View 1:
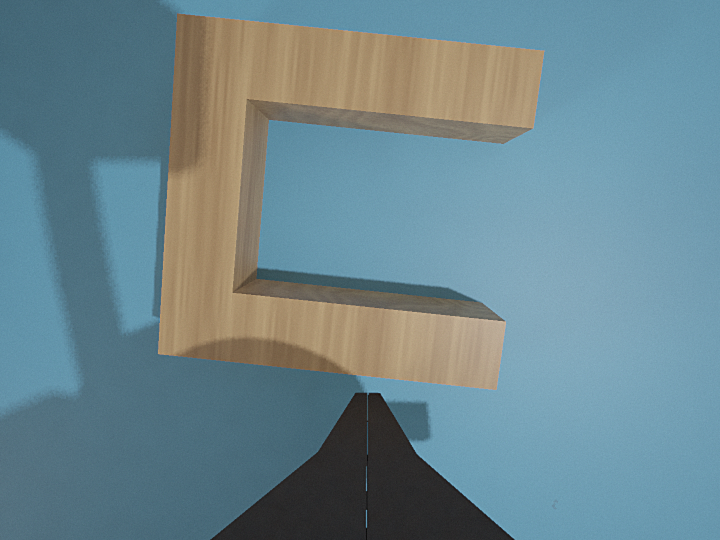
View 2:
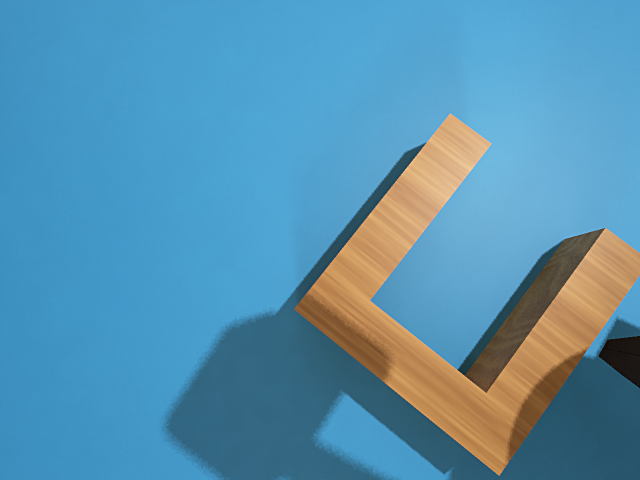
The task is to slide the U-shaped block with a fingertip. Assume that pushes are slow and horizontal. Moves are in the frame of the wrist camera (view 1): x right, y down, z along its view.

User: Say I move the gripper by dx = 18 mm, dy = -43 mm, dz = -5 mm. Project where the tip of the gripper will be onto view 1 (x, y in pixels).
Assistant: (432, 259)

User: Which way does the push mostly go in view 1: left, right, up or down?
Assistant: up

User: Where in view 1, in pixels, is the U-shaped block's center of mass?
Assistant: (318, 206)

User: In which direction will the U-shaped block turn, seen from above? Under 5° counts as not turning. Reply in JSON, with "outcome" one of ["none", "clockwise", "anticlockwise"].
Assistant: {"outcome": "anticlockwise"}
